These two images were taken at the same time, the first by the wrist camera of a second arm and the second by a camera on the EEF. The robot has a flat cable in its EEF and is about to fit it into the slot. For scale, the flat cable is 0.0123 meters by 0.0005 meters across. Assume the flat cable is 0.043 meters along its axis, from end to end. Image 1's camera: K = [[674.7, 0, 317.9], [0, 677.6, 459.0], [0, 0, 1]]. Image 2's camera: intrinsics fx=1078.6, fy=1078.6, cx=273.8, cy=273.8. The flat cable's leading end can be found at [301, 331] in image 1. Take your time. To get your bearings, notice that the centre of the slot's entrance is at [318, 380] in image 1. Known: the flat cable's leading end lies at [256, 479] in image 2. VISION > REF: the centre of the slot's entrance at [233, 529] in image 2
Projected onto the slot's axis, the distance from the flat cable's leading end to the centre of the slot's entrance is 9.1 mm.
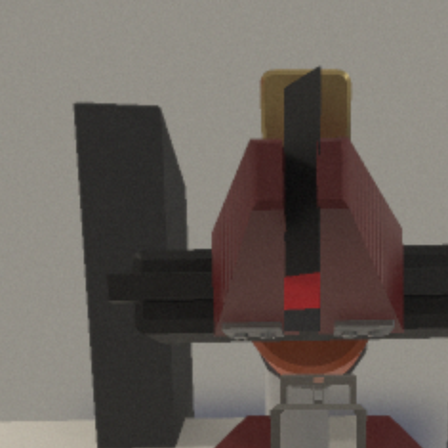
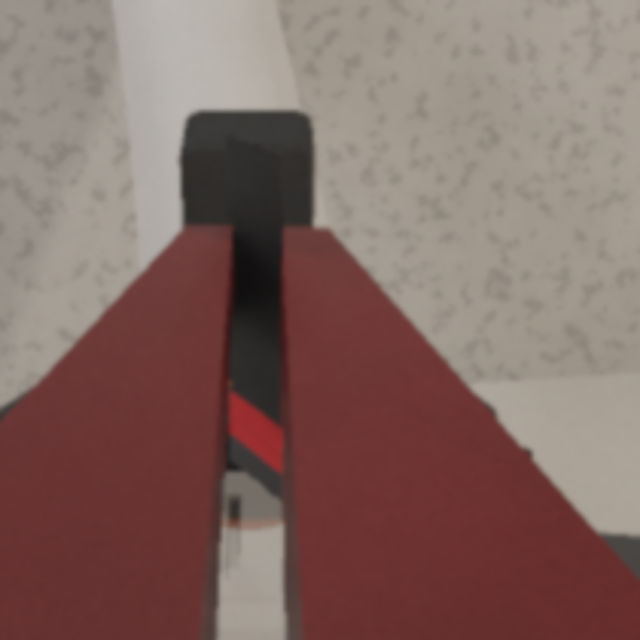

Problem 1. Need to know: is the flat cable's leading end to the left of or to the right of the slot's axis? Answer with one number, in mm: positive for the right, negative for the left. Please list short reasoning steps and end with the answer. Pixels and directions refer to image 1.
Tip at [301, 331], slot at [318, 380]
Gap along the axis ≈ 9.1 mm
Pushed straight in, it lands at [301, 380]
Its miss has a component of 16.7 px to the left
Scale that way ≈ 5.41 px/mm
Offset = 16.7 / 5.41 = 3.1 mm
Answer: -3.1
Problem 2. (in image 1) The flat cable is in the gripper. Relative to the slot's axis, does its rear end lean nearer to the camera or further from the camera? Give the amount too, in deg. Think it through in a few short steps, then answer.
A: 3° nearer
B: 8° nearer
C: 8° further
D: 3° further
Tip at [301, 331]
30 mm back along its center line: [301, 157]
If it were straight, that would be at [301, 165]
The difference has a component of 10.0 px nearer to the camera
At about 2.25 px/mm, that's 10.0 / 2.25 = 4.4 mm
Its rear end leans asin(4.4 / 30) = 8° that way, so its tip points further from the camera
Answer: B
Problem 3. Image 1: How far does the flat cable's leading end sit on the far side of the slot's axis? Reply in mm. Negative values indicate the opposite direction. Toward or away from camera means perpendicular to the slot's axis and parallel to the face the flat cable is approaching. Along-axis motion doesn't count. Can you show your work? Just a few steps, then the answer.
Image 1: tip at [301, 331], slot at [318, 380]
Image 2: tip at [256, 479], slot at [233, 529]
Let g be the gap along the axis, d the offset away from image 1's camera, and s the offset to the right in image 1
s ≈ -3.1 mm
In image 1 it looks 8.9 mm out along the axis: 1.0 g - 0.08 d = 8.9
In image 2 it looks 6.0 mm out along the axis: 0.75 g - 0.66 d + 0.02 s = 6.0
Solving: g = 9.0 mm, d = 1.0 mm
Answer: 1.0
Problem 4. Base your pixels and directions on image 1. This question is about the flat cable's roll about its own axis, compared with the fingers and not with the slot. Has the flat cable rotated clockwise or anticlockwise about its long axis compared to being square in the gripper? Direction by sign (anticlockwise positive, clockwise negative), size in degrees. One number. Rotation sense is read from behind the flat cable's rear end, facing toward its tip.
31
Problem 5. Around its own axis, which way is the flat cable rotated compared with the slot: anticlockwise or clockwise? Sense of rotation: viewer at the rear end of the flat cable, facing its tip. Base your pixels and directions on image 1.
Anticlockwise
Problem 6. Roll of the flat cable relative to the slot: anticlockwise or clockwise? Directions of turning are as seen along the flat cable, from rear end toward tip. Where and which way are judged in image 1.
Anticlockwise
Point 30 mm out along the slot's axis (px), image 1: [318, 214]
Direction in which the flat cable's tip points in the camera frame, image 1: [0.00, 0.98, 0.18]
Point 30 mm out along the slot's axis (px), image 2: [229, 333]
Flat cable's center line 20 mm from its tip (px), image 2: [255, 333]
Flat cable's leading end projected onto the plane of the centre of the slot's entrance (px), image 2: [256, 535]
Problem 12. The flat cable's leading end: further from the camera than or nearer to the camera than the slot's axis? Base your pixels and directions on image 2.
Nearer
